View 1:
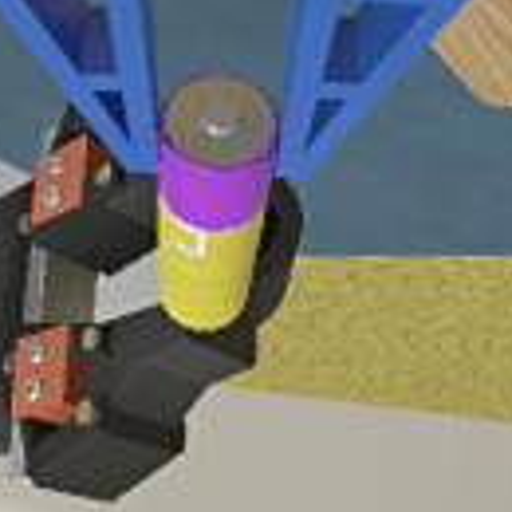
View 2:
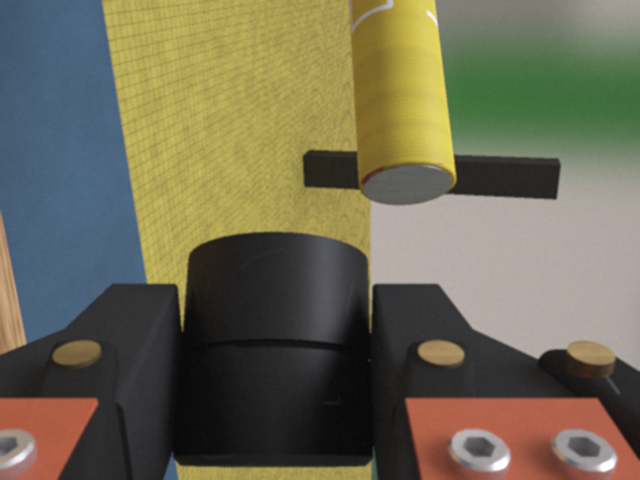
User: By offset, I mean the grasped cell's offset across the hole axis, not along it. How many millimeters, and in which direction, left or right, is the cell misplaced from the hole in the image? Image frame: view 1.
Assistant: 3.7 mm, left
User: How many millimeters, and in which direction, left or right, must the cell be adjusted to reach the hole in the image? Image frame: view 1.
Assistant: 3.7 mm, right
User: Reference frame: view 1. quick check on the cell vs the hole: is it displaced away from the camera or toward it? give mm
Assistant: toward the camera, 19.2 mm
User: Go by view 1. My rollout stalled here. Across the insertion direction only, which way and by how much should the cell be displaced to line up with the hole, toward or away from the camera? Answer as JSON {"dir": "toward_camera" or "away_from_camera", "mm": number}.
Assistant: {"dir": "away_from_camera", "mm": 19.2}
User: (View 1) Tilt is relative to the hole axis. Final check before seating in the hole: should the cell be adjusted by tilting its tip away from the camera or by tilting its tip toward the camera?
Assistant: It should be adjusted by tilting its tip 2° away from the camera.
